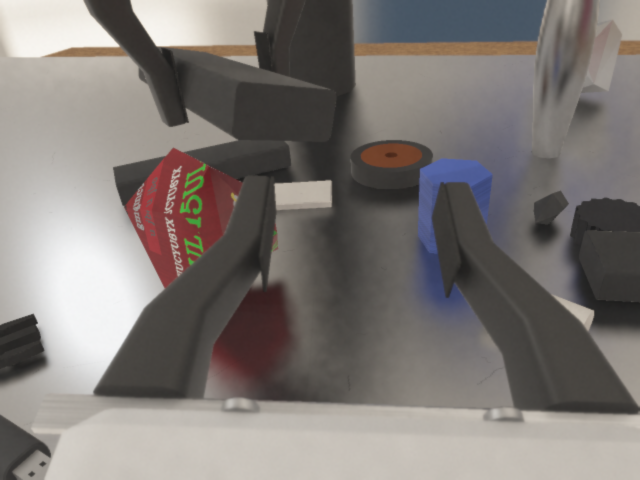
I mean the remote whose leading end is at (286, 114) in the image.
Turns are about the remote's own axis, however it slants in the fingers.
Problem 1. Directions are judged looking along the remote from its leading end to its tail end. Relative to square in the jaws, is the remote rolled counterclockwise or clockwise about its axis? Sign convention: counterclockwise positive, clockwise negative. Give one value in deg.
-16
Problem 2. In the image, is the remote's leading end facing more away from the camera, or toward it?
toward
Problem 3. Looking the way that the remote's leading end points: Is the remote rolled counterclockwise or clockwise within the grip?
counterclockwise
